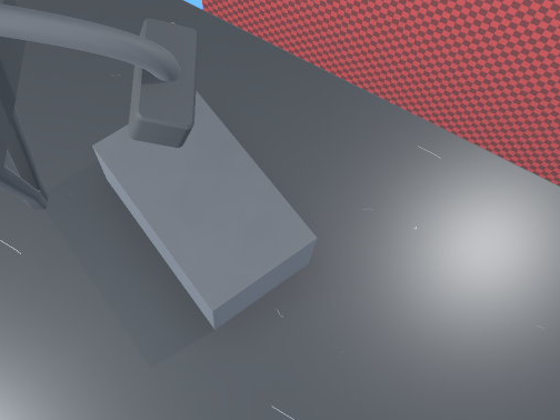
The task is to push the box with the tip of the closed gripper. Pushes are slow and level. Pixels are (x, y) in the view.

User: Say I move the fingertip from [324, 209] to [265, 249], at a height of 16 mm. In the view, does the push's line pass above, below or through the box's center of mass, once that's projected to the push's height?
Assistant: Below it

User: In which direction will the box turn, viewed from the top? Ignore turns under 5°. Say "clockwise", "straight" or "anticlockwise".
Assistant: clockwise
